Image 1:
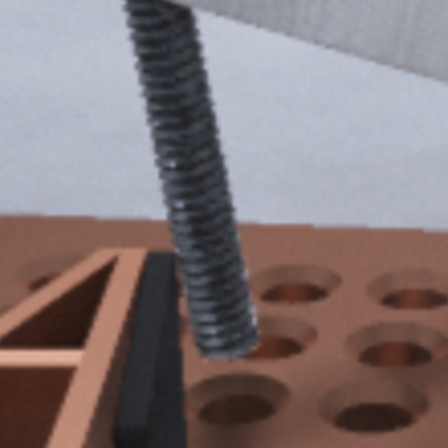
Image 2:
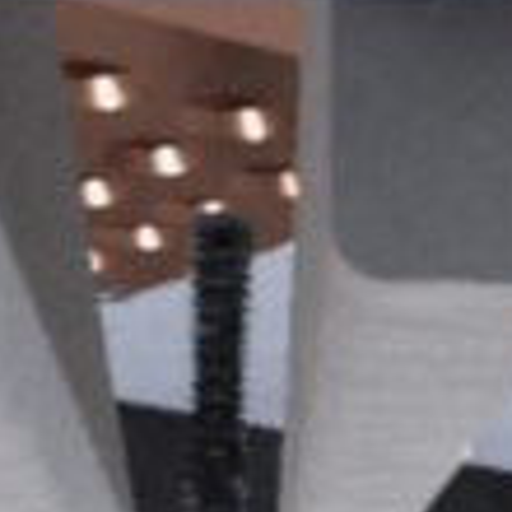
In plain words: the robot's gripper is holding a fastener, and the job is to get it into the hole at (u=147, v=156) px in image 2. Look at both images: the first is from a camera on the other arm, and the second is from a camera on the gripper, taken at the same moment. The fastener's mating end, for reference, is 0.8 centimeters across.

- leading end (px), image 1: (228, 346)
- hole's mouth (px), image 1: (266, 337)
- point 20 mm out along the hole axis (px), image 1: (257, 187)
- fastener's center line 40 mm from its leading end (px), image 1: (162, 22)
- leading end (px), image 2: (222, 213)
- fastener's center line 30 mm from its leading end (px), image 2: (216, 482)
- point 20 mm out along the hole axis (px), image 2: (147, 346)
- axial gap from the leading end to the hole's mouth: 4.0 mm
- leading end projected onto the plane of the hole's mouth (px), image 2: (222, 177)
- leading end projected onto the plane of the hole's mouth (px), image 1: (230, 376)
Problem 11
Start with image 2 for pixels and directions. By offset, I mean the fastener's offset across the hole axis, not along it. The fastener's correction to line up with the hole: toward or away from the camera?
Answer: Toward
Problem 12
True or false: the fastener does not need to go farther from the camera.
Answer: True
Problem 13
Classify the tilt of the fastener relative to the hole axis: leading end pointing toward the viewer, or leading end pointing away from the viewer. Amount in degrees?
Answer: toward, 7°
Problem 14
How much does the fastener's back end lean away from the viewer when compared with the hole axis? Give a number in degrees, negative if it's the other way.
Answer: 7
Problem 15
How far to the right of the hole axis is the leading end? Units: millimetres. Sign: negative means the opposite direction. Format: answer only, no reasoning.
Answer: 8.3
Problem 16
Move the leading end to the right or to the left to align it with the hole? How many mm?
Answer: left, 8.3 mm
